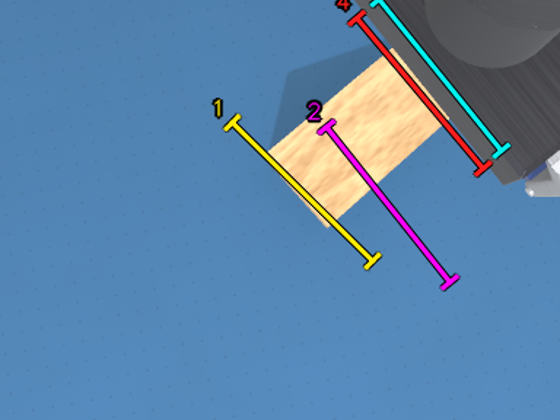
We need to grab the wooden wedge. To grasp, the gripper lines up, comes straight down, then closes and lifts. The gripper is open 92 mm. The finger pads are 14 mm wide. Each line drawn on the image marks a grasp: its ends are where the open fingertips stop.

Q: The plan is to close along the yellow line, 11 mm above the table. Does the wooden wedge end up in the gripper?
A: Yes
